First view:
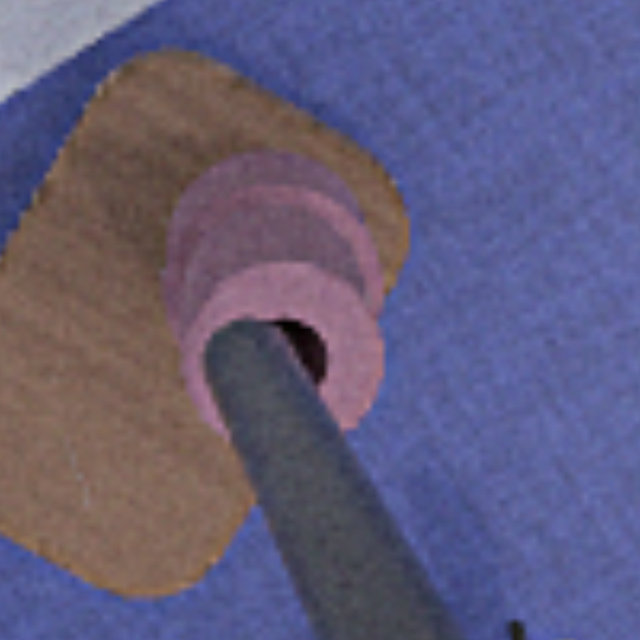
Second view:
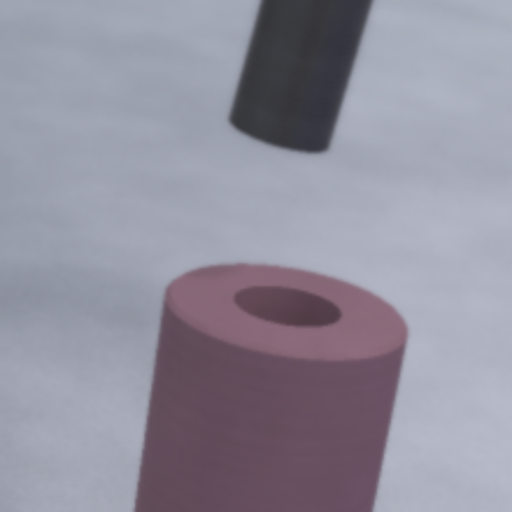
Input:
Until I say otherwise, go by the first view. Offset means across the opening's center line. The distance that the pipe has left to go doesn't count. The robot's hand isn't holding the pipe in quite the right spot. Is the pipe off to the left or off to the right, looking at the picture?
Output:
It's off to the left.
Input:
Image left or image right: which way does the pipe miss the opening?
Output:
Image left
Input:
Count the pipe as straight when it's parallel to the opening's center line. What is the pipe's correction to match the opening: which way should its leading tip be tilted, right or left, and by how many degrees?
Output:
Right, 7 degrees
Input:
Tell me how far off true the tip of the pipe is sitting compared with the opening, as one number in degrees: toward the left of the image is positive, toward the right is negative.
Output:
7°
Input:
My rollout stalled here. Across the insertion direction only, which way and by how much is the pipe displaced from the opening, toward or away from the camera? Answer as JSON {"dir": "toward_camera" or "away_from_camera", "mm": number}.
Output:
{"dir": "toward_camera", "mm": 4.0}
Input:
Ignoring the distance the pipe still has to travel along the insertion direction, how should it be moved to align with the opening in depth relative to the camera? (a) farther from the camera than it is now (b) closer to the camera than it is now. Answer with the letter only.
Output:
a
